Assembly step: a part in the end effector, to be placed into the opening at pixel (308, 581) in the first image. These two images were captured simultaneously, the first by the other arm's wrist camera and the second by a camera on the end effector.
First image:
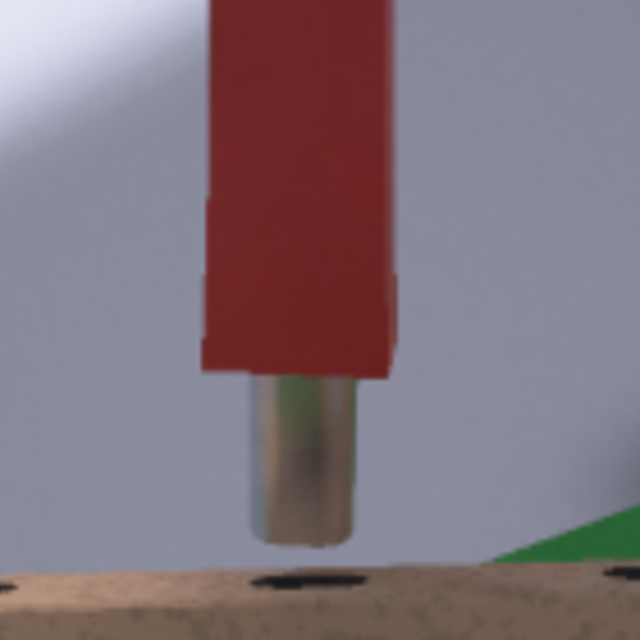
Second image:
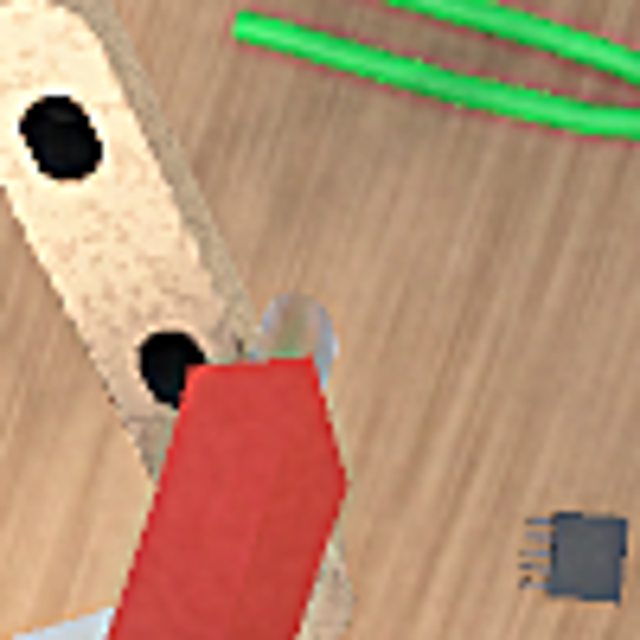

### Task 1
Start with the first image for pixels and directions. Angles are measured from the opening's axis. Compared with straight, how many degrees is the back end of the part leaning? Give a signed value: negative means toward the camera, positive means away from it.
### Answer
-17°
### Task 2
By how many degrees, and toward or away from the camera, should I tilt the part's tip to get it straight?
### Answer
17 degrees, toward the camera.
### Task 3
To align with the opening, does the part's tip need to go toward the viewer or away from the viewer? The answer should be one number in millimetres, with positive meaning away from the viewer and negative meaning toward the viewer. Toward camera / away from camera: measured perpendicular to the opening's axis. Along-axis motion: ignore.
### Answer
-13.7
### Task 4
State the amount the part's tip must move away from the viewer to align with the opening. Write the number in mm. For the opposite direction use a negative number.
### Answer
-13.7
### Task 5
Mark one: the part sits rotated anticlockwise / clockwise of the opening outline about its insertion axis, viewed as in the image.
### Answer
clockwise
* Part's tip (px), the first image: (301, 531)
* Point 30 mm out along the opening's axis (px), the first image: (299, 187)
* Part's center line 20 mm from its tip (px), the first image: (303, 308)
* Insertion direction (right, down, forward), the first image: [0.02, 0.99, 0.10]
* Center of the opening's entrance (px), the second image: (174, 369)
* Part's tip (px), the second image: (301, 328)
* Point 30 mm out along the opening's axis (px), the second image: (184, 535)
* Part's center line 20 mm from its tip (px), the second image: (262, 453)
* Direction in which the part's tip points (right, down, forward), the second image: [0.24, -0.69, 0.68]
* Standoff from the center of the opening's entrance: 2.1 mm
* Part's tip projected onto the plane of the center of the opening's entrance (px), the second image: (299, 318)
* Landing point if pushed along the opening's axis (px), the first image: (302, 555)
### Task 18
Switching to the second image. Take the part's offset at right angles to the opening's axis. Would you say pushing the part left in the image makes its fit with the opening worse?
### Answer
No
